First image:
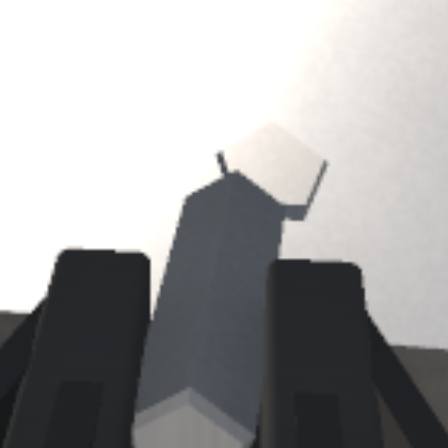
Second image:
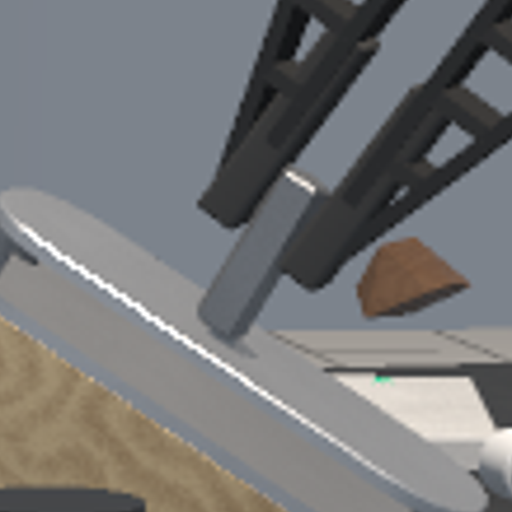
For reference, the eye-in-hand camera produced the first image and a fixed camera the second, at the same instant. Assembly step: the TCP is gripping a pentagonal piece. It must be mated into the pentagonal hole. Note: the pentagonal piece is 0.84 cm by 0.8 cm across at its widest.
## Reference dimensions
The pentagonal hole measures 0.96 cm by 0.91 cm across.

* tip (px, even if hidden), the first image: (235, 212)
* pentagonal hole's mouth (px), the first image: (271, 175)
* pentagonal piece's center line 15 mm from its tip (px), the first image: (211, 331)
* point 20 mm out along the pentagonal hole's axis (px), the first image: (253, 323)
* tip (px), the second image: (217, 325)
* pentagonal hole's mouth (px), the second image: (231, 342)
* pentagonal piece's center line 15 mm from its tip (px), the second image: (267, 242)
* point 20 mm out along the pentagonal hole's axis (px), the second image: (303, 232)
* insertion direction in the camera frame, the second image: [-0.51, 0.82, 0.26]
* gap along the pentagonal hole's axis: 1.5 mm
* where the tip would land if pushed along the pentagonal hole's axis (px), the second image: (211, 333)
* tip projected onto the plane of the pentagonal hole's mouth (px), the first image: (237, 202)
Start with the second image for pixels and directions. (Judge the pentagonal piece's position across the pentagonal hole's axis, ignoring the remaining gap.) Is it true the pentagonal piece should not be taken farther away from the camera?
No
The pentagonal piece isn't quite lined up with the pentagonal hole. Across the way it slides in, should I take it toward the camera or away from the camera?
away
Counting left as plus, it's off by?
3.1 mm
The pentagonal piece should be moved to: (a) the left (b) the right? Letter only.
b
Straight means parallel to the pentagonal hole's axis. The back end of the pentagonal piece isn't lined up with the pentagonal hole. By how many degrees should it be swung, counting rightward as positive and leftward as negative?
+2°
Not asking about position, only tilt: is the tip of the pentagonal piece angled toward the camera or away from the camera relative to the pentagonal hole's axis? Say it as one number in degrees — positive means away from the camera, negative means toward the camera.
2
